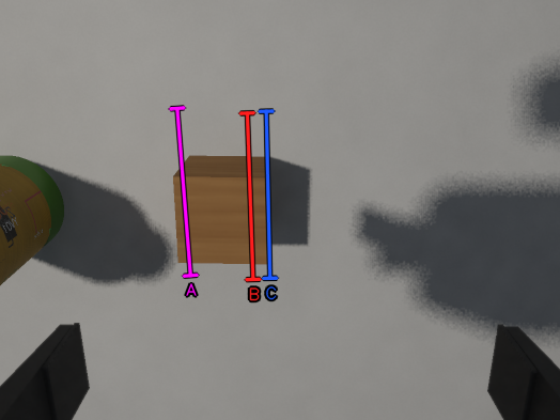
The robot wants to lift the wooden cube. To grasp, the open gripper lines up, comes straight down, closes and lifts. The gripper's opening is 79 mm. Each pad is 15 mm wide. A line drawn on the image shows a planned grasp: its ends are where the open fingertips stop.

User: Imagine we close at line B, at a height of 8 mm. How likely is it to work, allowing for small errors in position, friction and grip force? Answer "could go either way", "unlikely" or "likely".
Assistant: likely
